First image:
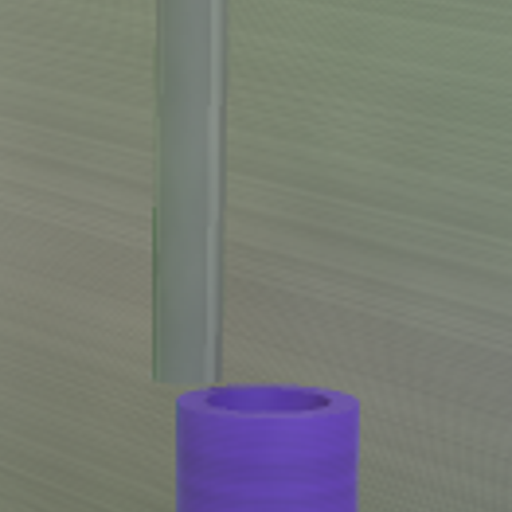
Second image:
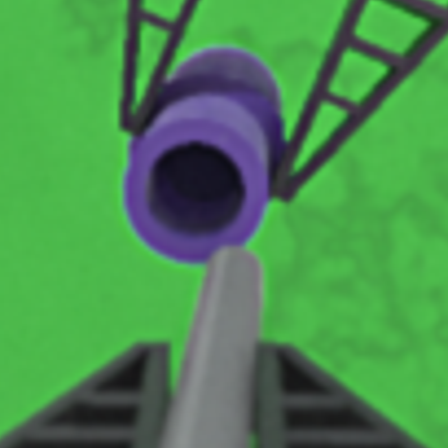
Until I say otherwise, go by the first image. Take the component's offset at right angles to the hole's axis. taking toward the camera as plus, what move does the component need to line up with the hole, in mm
+7 mm
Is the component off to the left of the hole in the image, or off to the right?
It's off to the left.
